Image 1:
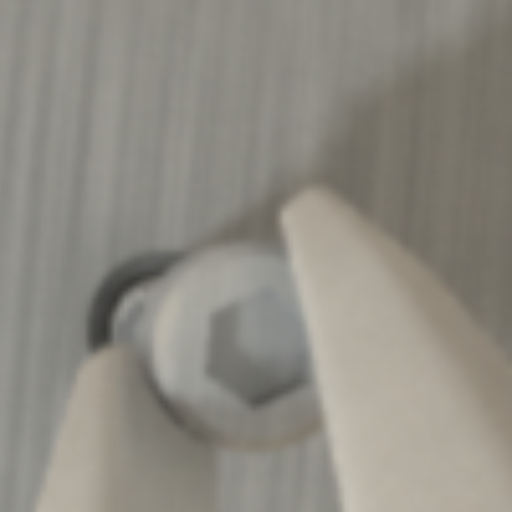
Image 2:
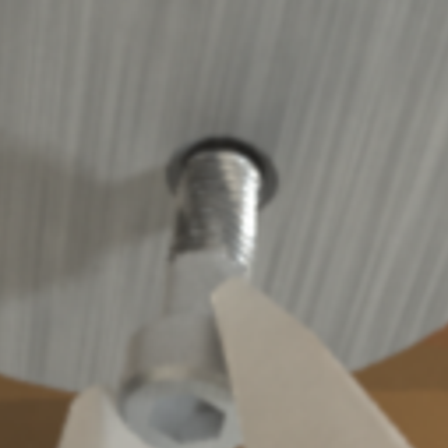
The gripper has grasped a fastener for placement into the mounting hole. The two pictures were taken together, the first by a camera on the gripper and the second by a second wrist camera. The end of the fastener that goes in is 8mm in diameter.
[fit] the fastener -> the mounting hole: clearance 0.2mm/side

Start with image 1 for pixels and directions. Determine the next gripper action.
It's lined up and straight, so guide it straight in.
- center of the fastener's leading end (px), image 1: (165, 330)
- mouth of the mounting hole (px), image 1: (164, 328)
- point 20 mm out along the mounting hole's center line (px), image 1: (222, 338)
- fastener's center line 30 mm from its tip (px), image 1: (258, 347)
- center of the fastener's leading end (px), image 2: (221, 178)
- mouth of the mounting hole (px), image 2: (221, 178)
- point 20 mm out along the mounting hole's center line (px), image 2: (200, 329)
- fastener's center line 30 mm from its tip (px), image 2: (187, 415)
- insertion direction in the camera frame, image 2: [0.15, -0.73, 0.67]
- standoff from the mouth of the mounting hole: 0.2 mm
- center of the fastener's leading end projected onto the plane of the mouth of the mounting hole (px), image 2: (221, 177)
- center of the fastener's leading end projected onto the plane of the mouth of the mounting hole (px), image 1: (165, 330)
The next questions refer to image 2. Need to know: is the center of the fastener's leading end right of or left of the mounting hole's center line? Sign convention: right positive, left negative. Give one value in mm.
-0.1
